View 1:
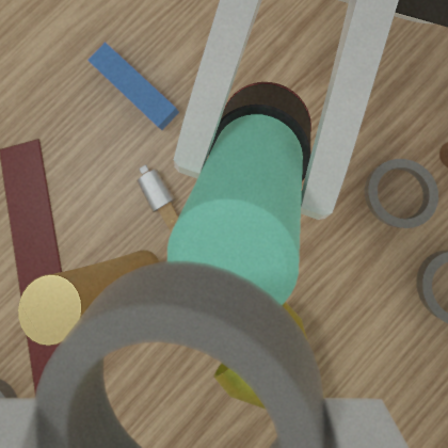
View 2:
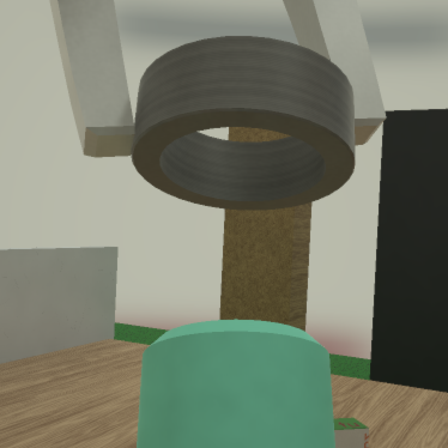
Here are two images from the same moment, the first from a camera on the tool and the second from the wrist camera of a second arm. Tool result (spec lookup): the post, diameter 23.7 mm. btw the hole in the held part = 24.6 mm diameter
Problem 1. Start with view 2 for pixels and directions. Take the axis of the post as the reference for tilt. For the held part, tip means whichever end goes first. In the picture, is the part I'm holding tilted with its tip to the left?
Yes

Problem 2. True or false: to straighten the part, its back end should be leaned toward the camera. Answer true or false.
false

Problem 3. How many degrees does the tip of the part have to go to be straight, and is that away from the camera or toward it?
5°, toward the camera

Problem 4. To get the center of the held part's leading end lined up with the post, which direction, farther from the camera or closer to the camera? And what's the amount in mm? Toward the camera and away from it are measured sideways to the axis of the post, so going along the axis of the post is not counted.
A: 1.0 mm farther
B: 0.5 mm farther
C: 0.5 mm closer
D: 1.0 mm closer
D

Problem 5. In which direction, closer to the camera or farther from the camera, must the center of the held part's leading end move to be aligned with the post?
Closer
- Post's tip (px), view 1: [229, 267]
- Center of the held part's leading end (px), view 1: [192, 383]
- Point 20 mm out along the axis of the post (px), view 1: [210, 344]
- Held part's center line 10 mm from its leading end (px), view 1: [172, 440]
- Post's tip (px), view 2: [235, 343]
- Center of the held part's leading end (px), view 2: [242, 168]
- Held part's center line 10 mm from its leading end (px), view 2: [245, 110]
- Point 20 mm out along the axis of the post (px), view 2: [235, 206]
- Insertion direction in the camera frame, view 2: [0.00, 0.90, -0.44]
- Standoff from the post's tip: 26.8 mm
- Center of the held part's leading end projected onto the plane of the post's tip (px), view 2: [243, 345]
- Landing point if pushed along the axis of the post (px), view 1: [223, 270]
